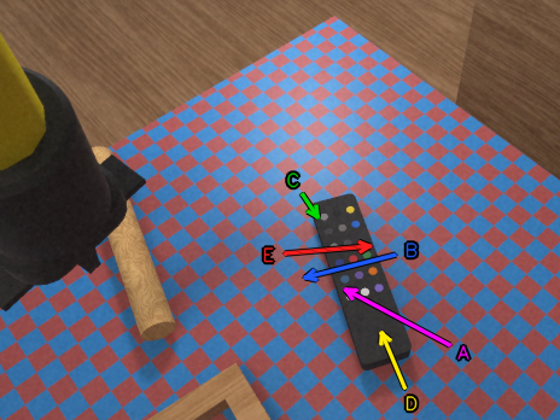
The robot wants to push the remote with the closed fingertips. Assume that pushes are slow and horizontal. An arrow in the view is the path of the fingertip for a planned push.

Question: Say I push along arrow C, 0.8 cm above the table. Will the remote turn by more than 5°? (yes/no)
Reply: no

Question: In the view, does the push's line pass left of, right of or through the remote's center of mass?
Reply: Through it

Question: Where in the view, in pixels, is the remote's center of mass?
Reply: [357, 275]

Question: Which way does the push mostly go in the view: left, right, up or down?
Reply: down
